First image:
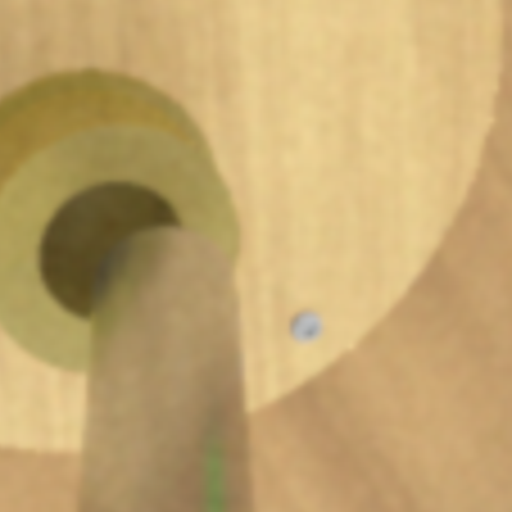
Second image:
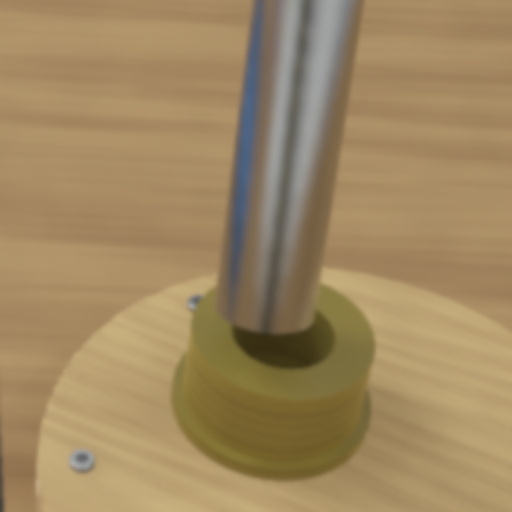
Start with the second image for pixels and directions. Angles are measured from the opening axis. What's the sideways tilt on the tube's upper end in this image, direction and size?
Left, 2°

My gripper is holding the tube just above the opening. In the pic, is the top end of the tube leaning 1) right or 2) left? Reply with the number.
2

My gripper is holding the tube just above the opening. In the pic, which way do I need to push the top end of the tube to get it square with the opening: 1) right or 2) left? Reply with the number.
1

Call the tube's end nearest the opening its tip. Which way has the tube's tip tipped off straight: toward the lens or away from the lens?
Toward the lens, by 16°.

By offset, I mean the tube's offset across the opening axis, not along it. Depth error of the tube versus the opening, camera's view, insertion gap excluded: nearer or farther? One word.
nearer

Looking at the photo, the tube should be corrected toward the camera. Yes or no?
No

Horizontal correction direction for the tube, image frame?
right
